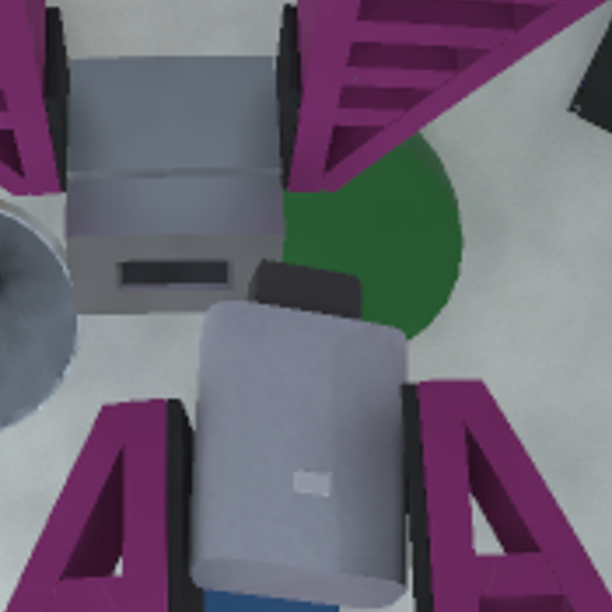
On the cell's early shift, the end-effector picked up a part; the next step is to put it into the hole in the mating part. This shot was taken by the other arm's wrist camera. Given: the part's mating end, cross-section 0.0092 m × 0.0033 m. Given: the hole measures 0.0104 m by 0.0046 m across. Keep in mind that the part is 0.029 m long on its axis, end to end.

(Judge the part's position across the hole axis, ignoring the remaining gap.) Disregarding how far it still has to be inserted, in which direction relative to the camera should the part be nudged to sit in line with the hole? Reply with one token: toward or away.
away

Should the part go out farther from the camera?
Yes

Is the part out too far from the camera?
No

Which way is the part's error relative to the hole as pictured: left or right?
Right

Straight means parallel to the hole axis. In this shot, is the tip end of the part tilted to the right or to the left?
It's tilted to the right.

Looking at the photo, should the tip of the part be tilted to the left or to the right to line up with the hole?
To the left.

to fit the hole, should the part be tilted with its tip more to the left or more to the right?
left

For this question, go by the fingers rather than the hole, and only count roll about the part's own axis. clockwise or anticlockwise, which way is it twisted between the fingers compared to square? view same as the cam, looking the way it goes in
clockwise

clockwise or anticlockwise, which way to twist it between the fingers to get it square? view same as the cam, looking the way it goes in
anticlockwise

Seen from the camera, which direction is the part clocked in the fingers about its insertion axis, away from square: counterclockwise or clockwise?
clockwise

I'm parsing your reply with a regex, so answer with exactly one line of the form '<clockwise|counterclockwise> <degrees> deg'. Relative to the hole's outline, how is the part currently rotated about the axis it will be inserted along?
clockwise 11 deg
